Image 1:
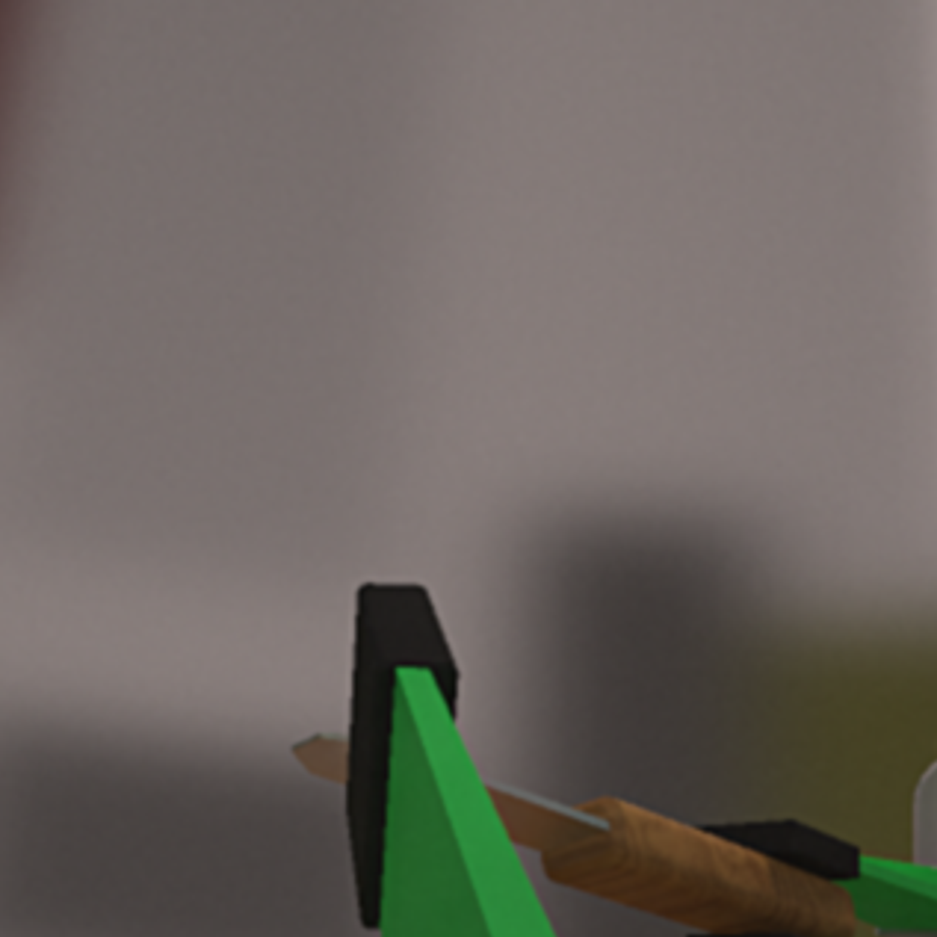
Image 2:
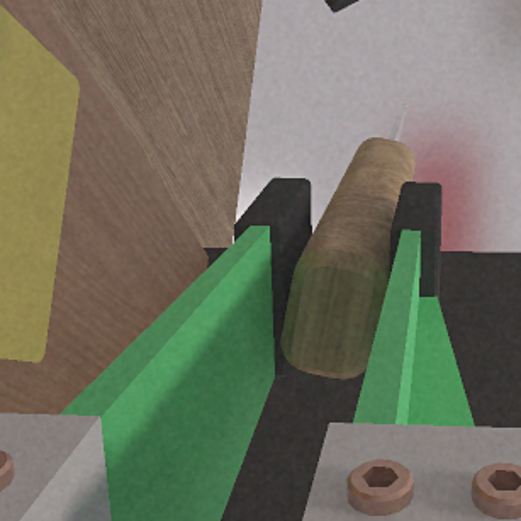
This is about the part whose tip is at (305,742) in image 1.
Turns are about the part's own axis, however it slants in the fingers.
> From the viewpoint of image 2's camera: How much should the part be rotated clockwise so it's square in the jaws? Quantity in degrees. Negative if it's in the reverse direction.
-11
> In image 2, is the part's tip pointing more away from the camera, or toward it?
away
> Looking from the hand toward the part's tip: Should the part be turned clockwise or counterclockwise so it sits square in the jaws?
counterclockwise
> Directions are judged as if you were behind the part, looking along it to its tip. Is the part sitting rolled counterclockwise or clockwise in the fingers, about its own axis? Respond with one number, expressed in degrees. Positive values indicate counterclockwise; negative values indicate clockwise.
-11
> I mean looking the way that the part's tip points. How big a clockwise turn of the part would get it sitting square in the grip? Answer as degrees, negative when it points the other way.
-11
